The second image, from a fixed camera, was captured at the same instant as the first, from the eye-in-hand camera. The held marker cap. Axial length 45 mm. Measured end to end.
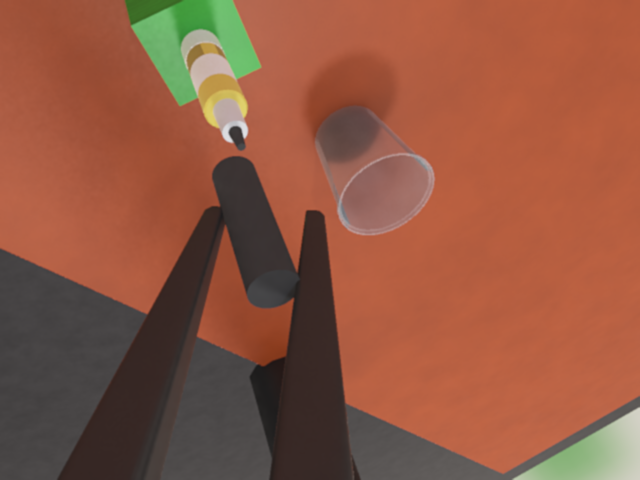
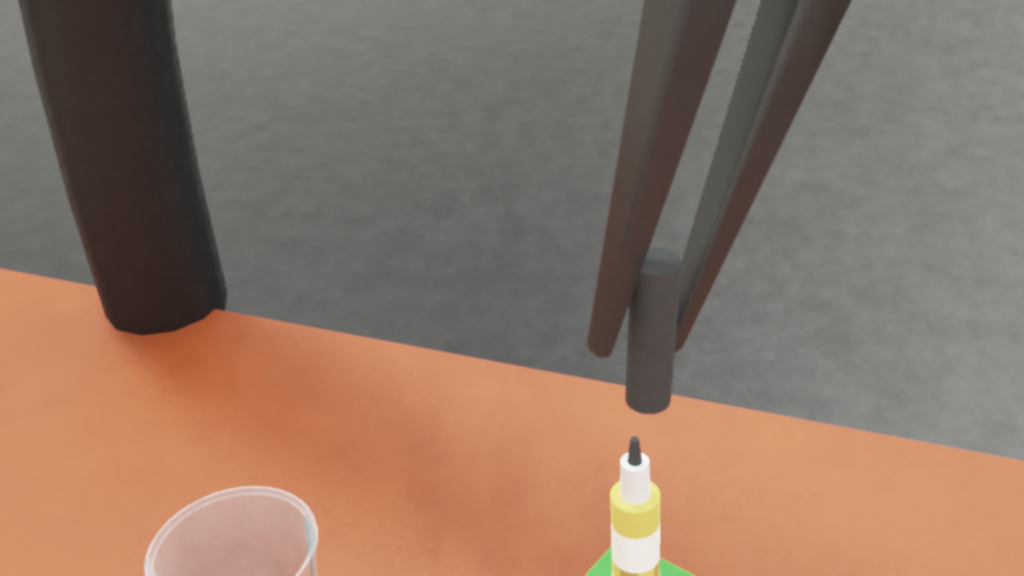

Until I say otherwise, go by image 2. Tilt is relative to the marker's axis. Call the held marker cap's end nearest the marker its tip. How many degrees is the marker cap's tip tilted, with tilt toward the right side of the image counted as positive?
-3°

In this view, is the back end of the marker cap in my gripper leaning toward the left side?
No

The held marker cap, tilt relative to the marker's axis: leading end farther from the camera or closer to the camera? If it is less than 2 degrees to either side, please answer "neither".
neither

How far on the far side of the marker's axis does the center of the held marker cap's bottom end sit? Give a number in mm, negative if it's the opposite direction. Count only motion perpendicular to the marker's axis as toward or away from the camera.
3

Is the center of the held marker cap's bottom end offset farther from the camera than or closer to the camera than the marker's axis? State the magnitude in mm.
3 mm farther

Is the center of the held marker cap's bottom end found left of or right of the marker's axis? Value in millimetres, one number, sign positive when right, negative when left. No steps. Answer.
4

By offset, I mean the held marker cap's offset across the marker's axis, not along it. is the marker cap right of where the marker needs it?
yes
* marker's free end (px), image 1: (241, 147)
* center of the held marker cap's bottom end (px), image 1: (233, 174)
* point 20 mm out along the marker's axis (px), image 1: (258, 189)
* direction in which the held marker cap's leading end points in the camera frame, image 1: [-0.31, -0.66, 0.69]
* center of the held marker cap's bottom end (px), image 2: (647, 400)
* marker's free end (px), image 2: (634, 439)
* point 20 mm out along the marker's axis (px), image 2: (634, 382)
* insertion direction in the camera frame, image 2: [0.07, 0.83, 0.55]
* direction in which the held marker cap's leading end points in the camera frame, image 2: [0.03, 0.82, 0.57]
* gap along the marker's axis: 11 mm
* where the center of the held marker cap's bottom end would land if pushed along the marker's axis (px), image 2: (647, 431)
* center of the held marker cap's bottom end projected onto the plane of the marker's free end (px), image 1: (225, 151)
